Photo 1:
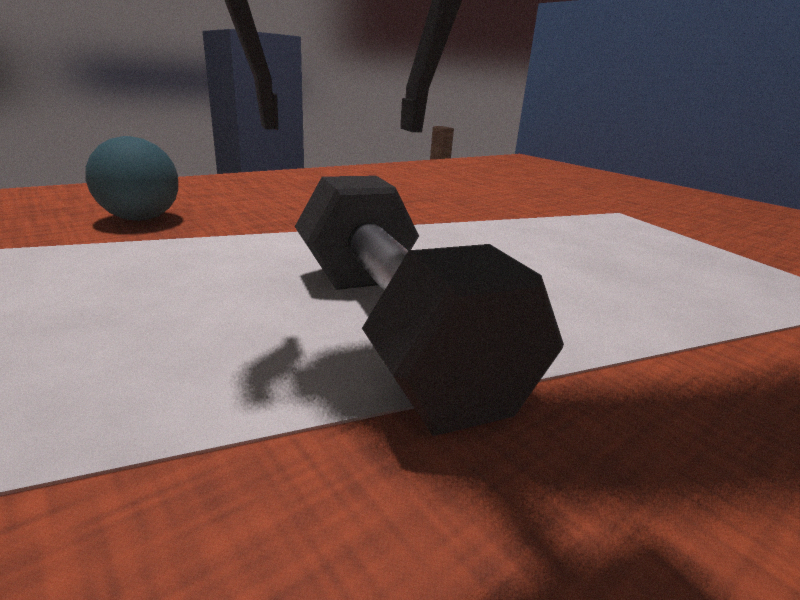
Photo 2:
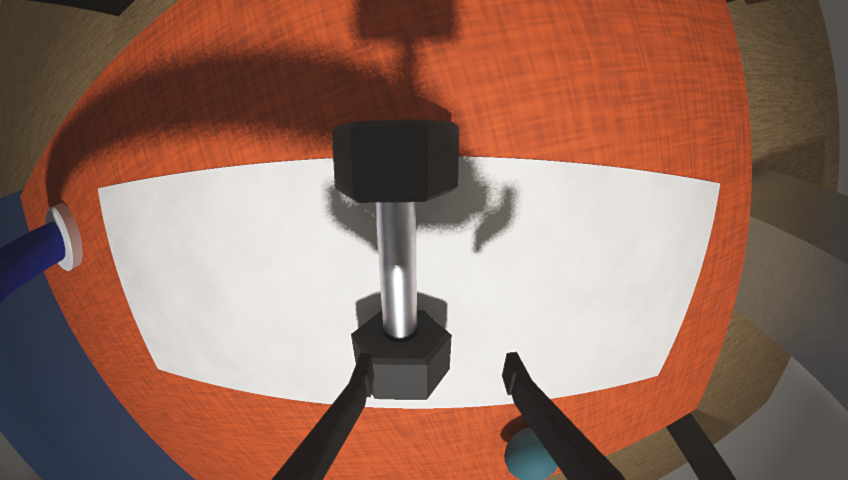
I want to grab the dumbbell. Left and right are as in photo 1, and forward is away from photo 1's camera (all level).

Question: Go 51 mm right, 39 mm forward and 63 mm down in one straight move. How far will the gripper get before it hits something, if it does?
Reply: About 80 mm
